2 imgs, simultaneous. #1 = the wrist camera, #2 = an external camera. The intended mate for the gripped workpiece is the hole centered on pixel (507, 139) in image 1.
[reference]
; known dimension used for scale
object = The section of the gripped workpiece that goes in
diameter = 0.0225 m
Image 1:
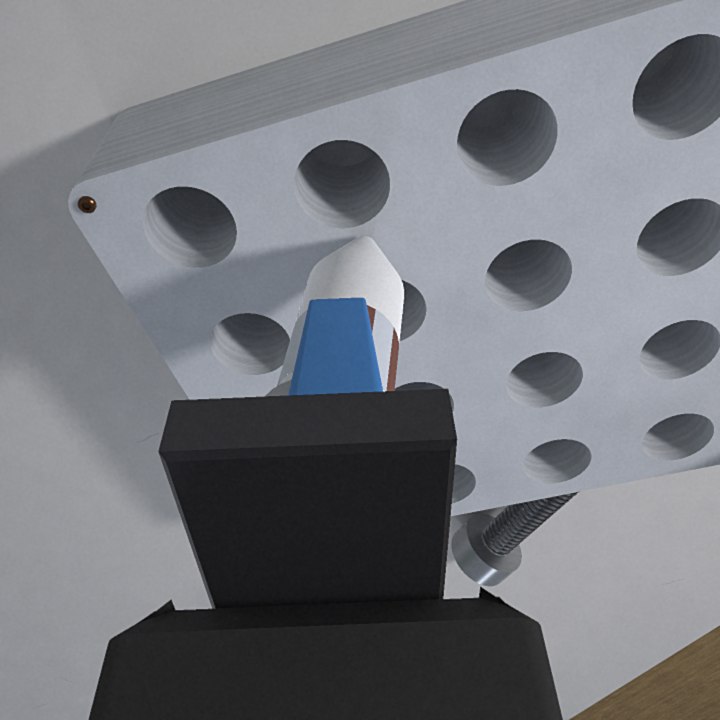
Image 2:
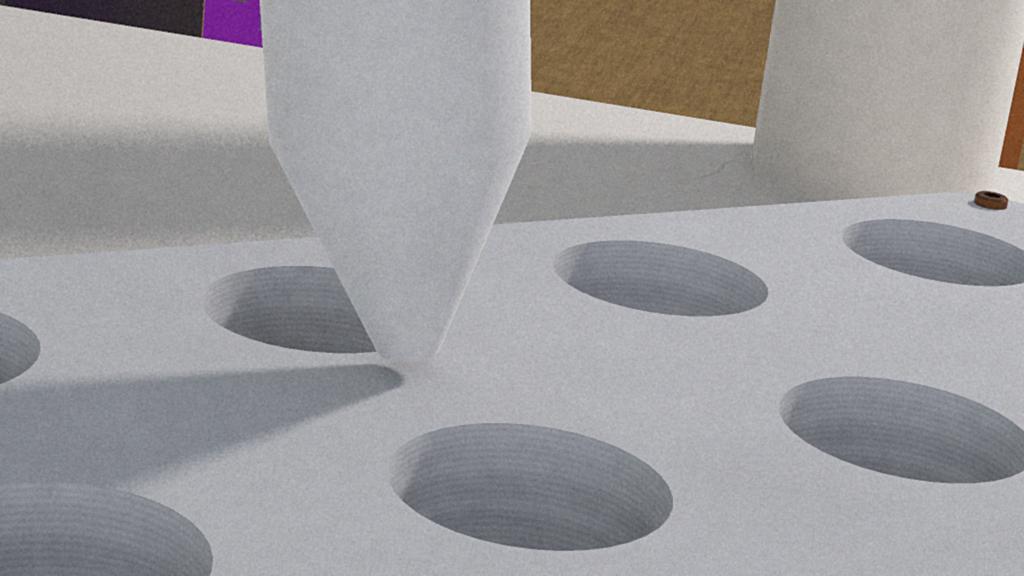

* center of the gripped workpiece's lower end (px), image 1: (364, 245)
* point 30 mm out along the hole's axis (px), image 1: (535, 203)
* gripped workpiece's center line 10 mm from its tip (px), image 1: (360, 267)
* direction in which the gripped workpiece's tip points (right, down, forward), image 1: [0.11, -0.66, 0.75]
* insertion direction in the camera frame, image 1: [-0.03, -0.66, 0.75]
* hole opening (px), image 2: (660, 276)
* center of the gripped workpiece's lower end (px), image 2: (408, 349)
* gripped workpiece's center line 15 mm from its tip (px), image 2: (402, 190)
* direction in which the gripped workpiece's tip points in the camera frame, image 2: [0.01, 0.93, 0.37]
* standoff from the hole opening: 2.0 mm
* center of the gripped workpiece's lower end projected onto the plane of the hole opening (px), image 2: (406, 370)
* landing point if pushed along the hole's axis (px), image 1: (364, 241)

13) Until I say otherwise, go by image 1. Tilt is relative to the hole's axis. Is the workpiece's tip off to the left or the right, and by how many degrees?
The right, 7°

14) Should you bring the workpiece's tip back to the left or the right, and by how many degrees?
The left, 7°

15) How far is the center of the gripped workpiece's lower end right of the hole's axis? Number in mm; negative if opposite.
-38.5

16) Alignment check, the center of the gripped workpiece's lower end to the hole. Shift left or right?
right

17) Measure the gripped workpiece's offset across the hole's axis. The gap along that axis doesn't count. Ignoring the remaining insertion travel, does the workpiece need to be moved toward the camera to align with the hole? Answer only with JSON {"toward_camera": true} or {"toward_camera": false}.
{"toward_camera": true}

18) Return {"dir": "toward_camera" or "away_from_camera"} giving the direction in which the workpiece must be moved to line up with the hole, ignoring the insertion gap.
{"dir": "toward_camera"}
